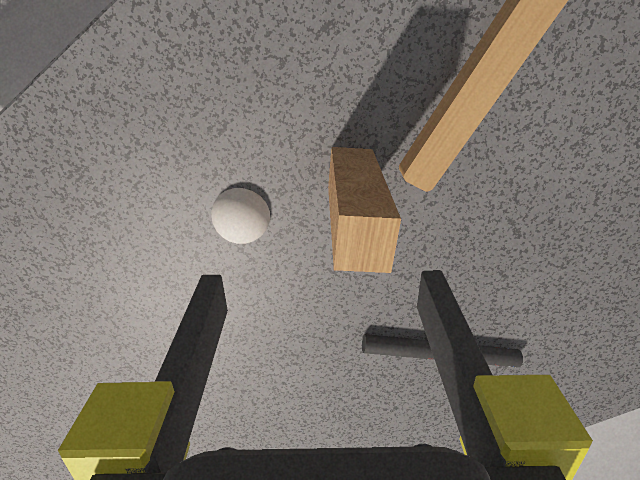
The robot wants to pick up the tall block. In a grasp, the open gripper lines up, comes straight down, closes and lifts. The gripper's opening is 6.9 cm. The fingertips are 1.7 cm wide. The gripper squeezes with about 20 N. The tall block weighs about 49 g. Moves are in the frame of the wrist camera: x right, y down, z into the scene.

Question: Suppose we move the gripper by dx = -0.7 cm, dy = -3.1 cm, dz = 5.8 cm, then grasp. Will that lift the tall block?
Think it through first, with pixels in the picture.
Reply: Open fingertips: (239, 215) and (376, 212)
Their height above the table: 7.8 cm
Way in: a finger hits the tall block at (397, 221).
Answer: No.

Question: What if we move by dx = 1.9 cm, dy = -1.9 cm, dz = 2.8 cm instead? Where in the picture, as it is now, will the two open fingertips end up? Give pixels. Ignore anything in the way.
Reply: (286, 238) and (447, 234)

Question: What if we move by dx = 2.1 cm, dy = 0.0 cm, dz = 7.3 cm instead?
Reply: (296, 273) and (423, 271)

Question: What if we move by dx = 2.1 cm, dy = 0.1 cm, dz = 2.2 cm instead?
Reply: (289, 287) and (455, 284)
